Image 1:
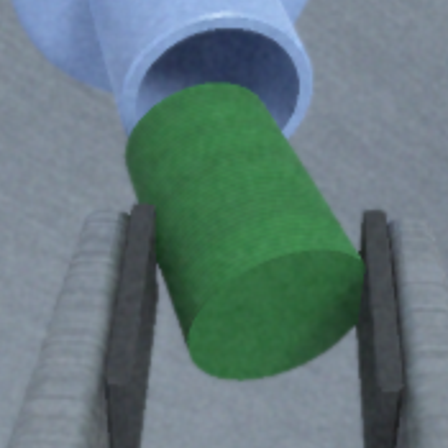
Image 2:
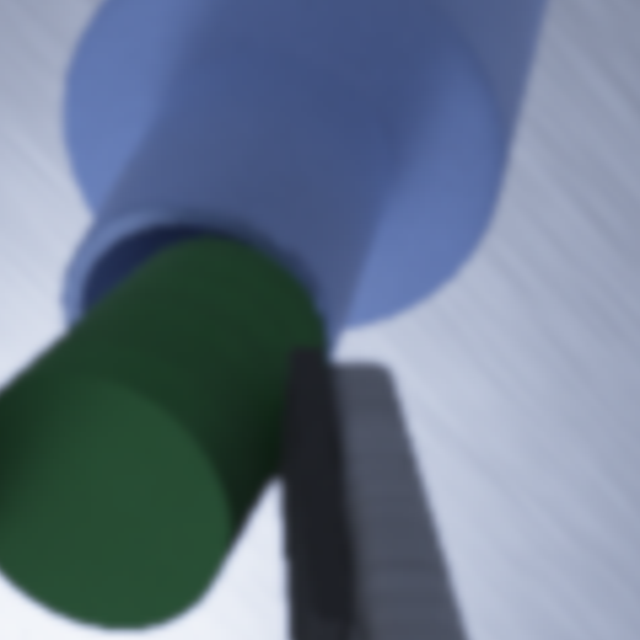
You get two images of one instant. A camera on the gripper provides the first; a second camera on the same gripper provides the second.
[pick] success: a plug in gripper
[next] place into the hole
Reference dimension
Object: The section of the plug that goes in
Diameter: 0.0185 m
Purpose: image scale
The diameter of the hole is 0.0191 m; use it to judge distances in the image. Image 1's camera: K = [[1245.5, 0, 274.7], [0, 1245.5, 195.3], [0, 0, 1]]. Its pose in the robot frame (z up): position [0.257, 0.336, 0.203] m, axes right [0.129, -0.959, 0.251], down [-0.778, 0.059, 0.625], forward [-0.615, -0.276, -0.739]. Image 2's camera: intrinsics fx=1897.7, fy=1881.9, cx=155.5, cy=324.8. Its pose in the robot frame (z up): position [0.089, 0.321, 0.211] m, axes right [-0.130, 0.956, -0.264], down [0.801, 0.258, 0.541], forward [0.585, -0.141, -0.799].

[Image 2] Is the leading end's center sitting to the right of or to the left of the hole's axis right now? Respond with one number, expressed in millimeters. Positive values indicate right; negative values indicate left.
2.6

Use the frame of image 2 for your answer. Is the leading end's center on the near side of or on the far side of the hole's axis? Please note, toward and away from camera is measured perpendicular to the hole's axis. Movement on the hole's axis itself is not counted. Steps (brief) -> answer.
Image 2: leading end at x=223, y=341, hole at x=194, y=326
Image 1: leading end at x=197, y=141, hole at x=218, y=99
Let g be the gap along the axis, d the offset away from image 2's camera, and s the offset to the right in image 2
s ≈ 2.6 mm
In image 2 it looks 0.1 mm out along the axis: 0.6 g + 0.8 d - 0.01 s = 0.1
In image 1 it looks 3.5 mm out along the axis: 0.61 g - 0.66 d - 0.44 s = 3.5
Solving: g = 4.3 mm, d = -3.1 mm
Answer: near side

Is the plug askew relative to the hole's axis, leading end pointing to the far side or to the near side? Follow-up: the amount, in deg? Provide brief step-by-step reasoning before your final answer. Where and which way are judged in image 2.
Leading end at x=223, y=341
20 mm back along its center line: x=123, y=463
If it were straight, that would be at x=154, y=500
The difference has a component of 18.9 px to the near side
At about 11.01 px/mm, that's 18.9 / 11.01 = 1.7 mm
Its rear end leans asin(1.7 / 20) = 5° that way, so its leading end points to the far side
Answer: far side, 5°

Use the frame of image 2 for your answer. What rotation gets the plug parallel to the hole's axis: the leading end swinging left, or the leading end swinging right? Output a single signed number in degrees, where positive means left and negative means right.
8

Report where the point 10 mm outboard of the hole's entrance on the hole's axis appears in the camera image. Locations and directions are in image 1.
x=238, y=152

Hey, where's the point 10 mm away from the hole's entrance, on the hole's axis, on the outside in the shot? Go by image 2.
x=161, y=398

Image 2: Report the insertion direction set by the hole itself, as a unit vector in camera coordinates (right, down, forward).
[0.26, -0.54, 0.80]

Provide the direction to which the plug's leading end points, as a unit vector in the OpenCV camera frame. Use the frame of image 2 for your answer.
[0.37, -0.41, 0.83]

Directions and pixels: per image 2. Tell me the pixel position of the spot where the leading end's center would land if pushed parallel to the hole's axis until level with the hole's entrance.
x=236, y=310

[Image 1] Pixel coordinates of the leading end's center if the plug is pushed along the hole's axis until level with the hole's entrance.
x=190, y=119

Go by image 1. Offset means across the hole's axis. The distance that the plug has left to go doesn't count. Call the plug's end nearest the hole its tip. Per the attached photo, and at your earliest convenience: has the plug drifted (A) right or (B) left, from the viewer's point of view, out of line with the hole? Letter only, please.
B

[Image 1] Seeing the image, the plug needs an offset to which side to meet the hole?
The right
